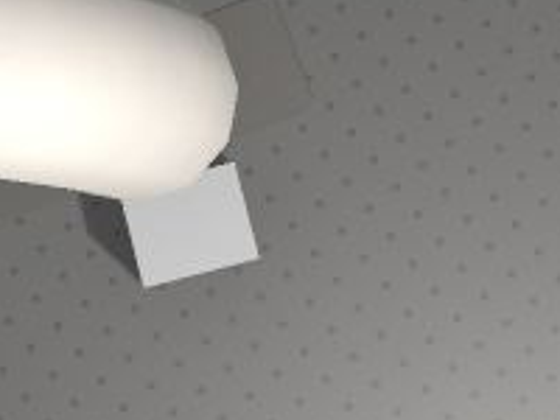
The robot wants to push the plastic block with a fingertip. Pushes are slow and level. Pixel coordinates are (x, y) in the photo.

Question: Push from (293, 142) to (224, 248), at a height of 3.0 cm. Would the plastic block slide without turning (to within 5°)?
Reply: No
